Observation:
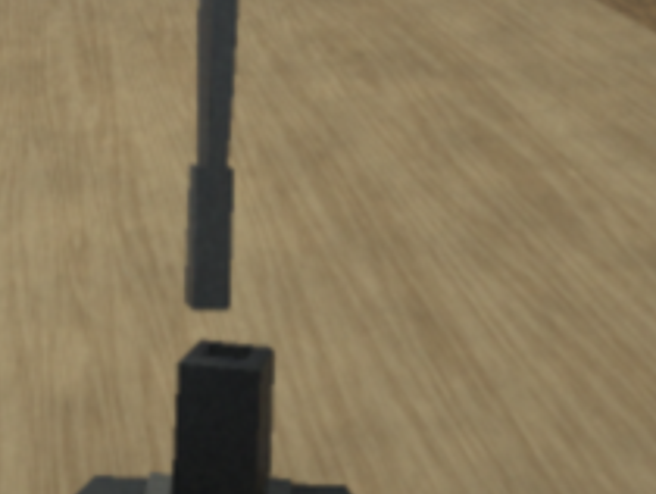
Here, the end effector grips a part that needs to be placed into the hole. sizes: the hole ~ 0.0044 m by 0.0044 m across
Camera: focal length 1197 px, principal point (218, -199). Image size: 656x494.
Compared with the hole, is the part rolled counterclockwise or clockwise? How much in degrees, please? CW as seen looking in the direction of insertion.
Can't tell exactly from this view: somewhere between 4 degrees clockwise and 33 degrees counterclockwise. A closer look or another angle would help.

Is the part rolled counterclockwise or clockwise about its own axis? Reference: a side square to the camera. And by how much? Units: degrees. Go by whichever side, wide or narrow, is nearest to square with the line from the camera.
Hard to tell from this view: probably between 19 degrees clockwise and 19 degrees counterclockwise. I'd look again from closer, or from another side.

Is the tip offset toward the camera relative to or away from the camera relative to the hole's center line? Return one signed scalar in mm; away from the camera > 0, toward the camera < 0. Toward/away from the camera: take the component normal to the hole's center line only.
5.0

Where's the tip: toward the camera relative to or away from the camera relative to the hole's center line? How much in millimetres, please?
Away, 5.0 mm

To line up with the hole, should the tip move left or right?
Right

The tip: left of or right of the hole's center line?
Left

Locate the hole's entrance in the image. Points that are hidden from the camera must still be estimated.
(227, 351)

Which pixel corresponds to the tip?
(206, 306)

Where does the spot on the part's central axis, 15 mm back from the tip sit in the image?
(212, 149)

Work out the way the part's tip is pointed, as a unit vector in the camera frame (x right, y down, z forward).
[-0.04, 0.98, -0.19]

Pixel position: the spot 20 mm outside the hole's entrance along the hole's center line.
(236, 133)

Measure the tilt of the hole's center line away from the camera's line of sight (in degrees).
76 degrees

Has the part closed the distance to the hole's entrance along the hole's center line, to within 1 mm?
No

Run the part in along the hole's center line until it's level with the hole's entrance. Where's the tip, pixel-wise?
(205, 337)
